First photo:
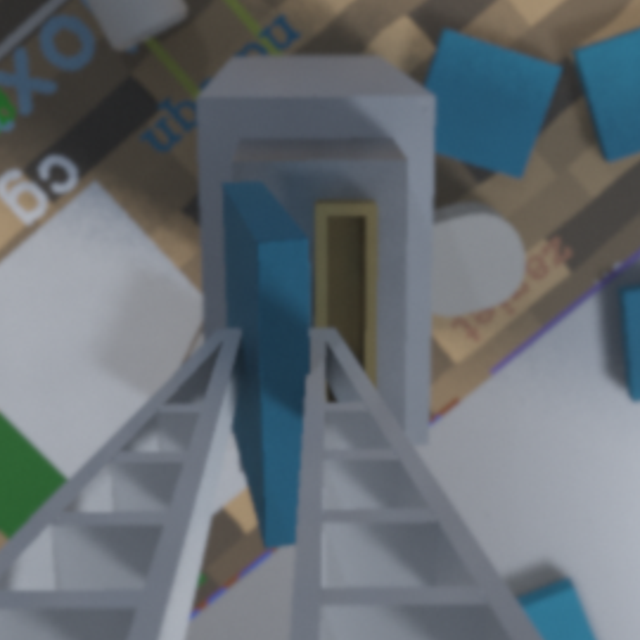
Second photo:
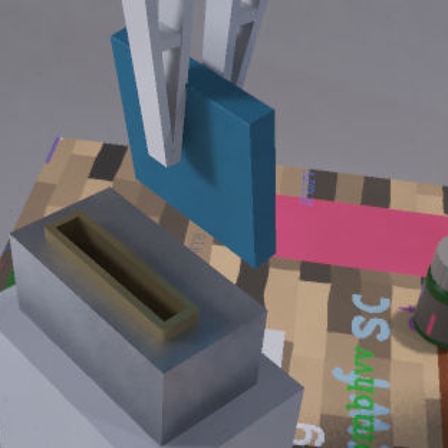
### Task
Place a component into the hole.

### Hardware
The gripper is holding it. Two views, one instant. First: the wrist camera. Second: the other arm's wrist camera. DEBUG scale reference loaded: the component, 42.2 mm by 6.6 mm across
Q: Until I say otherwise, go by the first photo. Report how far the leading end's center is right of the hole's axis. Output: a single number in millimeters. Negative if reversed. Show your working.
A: Leading end at [245, 302], hole at [346, 327]
Gap along the axis ≈ 12.7 mm
Pushed straight in, it lands at [248, 280]
Its miss has a component of 97.0 px left
Scale that way ≈ 5.4 px/mm
Offset = 97.0 / 5.4 = 18.0 mm
Answer: -18.0
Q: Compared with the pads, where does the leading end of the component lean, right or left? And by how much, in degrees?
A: left, 13 degrees
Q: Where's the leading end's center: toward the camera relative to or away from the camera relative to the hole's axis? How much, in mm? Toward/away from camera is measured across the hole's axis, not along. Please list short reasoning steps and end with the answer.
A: The first photo: leading end at [245, 302], hole at [346, 327]
The second photo: leading end at [202, 214], hole at [118, 266]
Let g be the gap along the axis, d the offset away from the first photo's camera, and s the offset to the right in the first photo
s ≈ -17.9 mm
In the first photo it looks -6.9 mm out along the axis: 0.35 g + 0.93 d + 0.13 s = -6.9
In the second photo it looks 11.8 mm out along the axis: 0.75 g + 0.52 d - 0.41 s = 11.8
Solving: g = 12.7 mm, d = -9.7 mm
Answer: toward, 9.7 mm
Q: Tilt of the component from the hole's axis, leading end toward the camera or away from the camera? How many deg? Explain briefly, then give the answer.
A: If it were straight, the component would be seen about 19° from end-on
It's seen about 19° from end-on
Its tail end leans 19 - 19 = 0°
Answer: 0 degrees
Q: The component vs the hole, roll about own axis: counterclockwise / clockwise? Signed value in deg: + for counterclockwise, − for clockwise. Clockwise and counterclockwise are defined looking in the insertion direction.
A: 0
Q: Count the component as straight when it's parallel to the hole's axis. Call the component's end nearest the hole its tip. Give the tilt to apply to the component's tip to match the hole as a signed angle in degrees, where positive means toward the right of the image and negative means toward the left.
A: +10°
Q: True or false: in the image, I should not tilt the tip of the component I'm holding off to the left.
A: True
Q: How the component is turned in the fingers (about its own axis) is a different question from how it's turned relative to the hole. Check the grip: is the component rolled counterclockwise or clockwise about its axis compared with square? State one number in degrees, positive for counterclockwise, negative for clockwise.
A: 0
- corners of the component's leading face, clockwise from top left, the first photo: [221, 182], [261, 180], [267, 417], [229, 421]
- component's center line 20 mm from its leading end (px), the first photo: [262, 343]
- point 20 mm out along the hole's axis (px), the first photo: [353, 368]
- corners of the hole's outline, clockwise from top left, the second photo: [55, 227], [78, 216], [188, 308], [164, 321]
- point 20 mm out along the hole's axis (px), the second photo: [117, 199]
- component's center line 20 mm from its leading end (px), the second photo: [196, 150]
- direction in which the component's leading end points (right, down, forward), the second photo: [0.08, 0.60, 0.80]
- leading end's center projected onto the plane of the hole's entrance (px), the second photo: [200, 255]
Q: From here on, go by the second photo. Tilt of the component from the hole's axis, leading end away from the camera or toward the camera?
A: away
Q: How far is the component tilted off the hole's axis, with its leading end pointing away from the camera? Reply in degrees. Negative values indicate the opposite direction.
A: 7
